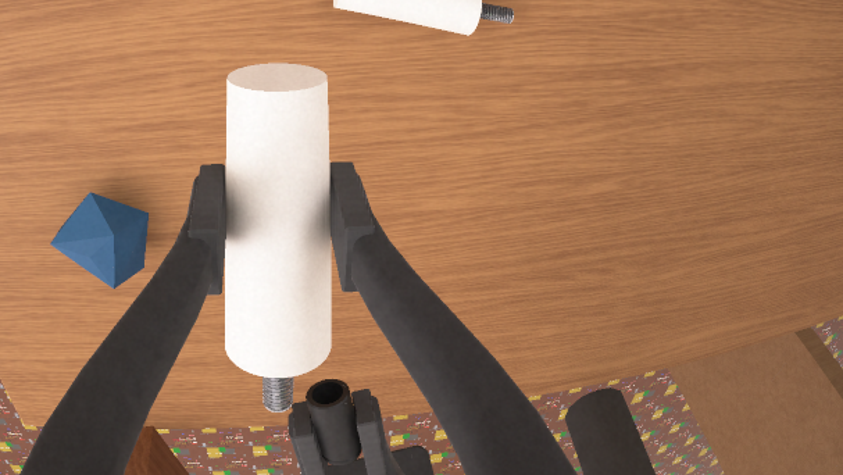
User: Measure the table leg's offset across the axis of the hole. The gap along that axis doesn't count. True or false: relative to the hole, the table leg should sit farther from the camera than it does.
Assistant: True
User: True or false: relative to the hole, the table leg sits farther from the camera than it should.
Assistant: False
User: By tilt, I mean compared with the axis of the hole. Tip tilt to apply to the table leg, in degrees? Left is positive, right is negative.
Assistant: -12°
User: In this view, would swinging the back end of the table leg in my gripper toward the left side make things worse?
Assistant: No
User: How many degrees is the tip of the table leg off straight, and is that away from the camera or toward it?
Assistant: 3°, away from the camera
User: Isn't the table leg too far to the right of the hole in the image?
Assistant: No
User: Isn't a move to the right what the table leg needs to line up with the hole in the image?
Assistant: Yes
